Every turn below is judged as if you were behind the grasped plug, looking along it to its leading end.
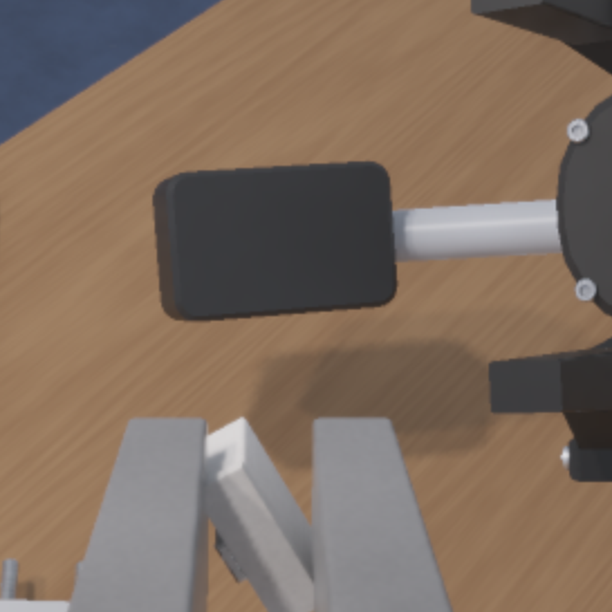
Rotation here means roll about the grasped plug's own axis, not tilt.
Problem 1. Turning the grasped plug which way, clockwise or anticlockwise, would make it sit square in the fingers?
Clockwise
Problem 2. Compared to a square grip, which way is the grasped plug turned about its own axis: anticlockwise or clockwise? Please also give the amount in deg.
Anticlockwise, 30°
